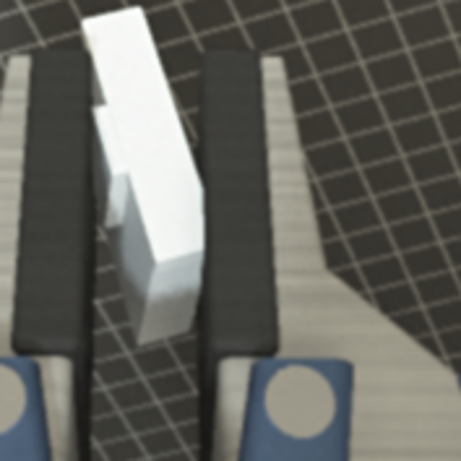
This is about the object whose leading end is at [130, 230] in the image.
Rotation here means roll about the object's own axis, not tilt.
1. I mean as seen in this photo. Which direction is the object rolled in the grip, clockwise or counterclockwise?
Counterclockwise
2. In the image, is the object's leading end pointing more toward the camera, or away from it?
Away
